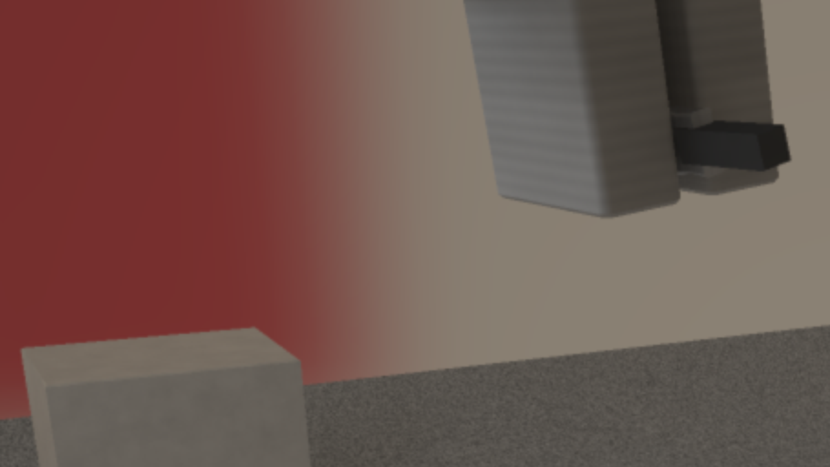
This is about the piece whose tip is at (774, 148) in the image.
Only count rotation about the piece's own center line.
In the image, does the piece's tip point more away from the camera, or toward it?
toward

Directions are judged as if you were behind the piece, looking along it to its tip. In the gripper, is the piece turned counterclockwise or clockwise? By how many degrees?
clockwise, 7°
